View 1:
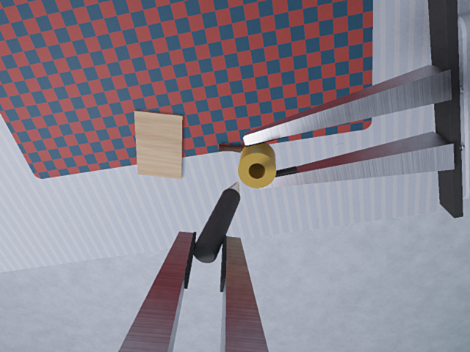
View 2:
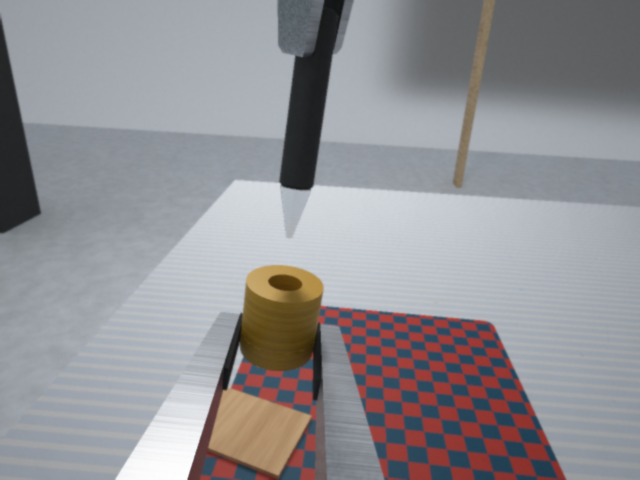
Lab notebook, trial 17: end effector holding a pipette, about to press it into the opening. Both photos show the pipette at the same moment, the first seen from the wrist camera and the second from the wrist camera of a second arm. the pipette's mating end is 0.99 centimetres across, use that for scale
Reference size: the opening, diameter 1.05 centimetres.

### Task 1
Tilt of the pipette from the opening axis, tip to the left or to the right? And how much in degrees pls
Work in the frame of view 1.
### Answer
Right, 7.0 degrees

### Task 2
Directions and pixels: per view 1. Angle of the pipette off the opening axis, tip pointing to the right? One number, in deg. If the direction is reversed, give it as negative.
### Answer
+7.0

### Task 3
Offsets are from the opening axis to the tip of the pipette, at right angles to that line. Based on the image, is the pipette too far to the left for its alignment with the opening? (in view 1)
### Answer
Yes

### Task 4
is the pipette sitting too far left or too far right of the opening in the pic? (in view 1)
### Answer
too far left

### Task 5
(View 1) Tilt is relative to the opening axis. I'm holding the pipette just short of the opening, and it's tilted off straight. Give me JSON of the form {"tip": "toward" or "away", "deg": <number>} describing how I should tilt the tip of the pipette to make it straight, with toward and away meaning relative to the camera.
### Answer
{"tip": "away", "deg": 2.7}

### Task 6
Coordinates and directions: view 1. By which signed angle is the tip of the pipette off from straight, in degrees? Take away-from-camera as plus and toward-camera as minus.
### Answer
-2.7°

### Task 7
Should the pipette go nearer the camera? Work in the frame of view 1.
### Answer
Yes
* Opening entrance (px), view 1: [256, 171]
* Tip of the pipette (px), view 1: [237, 183]
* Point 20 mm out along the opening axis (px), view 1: [255, 185]
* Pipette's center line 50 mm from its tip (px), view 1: [214, 231]
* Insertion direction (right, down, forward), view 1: [0.09, -0.40, 0.91]
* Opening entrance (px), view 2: [285, 282]
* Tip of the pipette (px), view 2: [289, 237]
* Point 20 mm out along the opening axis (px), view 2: [293, 221]
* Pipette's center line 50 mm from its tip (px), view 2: [311, 73]
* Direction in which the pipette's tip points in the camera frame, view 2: [-0.15, 0.96, 0.25]
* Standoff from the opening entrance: 9.9 mm
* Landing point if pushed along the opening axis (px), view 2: [285, 265]
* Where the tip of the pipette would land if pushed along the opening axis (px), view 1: [238, 176]
